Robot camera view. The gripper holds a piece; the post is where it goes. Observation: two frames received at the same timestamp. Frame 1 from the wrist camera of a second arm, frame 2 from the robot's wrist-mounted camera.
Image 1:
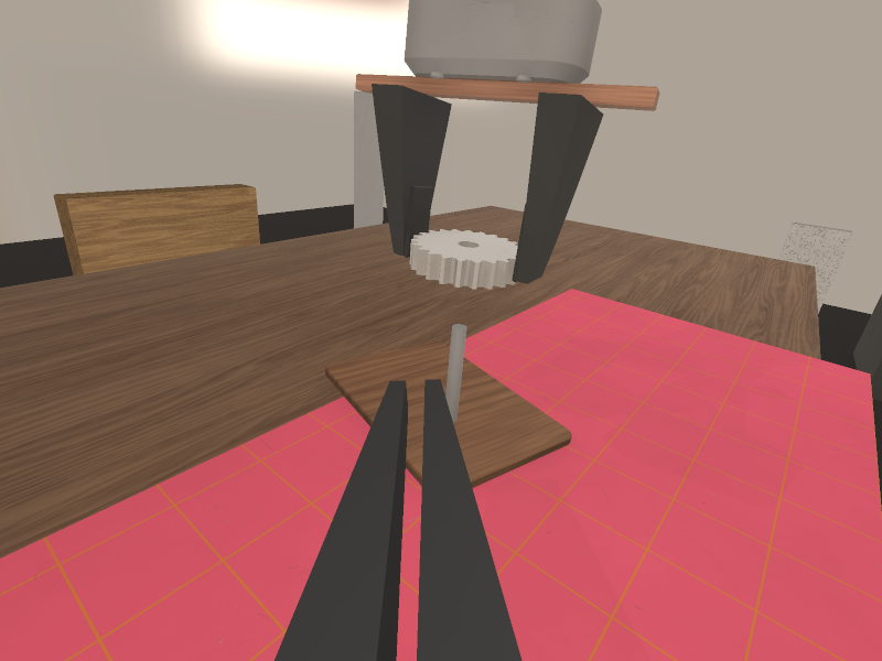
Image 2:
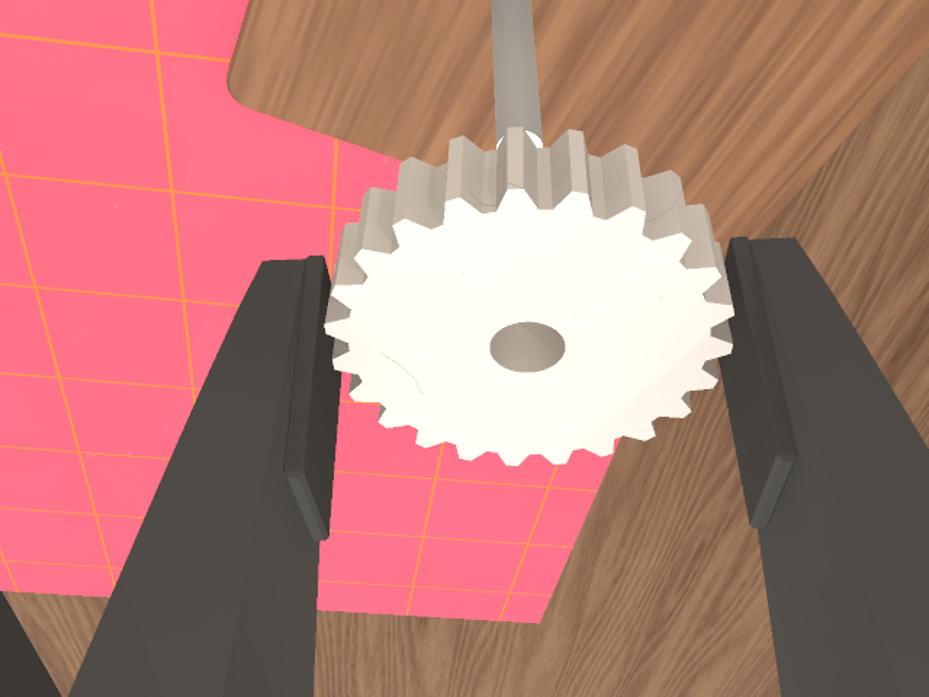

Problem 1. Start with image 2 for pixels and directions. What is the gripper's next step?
It's lined up and straight, so slide it straight on.
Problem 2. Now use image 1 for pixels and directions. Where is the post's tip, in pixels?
(459, 327)
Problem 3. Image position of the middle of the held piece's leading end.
(465, 268)
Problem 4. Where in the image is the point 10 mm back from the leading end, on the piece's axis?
(468, 245)
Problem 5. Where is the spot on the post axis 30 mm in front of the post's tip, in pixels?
(466, 263)
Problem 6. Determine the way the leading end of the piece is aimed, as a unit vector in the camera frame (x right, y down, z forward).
[-0.09, 0.89, 0.44]
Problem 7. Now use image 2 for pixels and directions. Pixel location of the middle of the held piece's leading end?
(526, 285)
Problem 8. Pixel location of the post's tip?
(519, 149)
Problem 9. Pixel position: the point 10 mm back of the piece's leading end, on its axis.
(527, 344)
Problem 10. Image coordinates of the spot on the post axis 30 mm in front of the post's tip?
(528, 300)
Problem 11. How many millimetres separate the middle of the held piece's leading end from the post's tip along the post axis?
27.9 mm
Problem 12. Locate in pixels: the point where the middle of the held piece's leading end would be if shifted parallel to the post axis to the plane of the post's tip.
(518, 147)
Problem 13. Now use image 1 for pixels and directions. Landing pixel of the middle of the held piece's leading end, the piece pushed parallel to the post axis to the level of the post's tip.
(459, 327)
